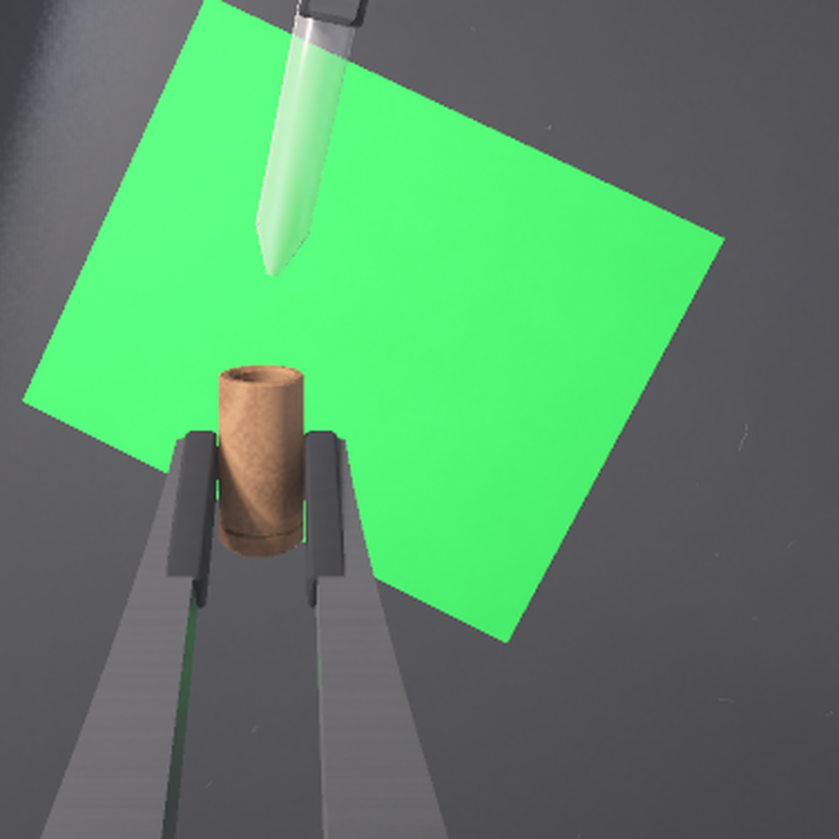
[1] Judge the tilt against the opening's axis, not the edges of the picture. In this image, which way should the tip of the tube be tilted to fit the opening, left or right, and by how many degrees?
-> Right, 11 degrees
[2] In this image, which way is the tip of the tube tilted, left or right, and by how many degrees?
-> Left, 11 degrees
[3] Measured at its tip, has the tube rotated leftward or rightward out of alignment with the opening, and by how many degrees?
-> Leftward, 11°
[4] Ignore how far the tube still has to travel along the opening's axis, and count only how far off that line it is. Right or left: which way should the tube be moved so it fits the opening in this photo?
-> left
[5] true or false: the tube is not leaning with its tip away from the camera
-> false
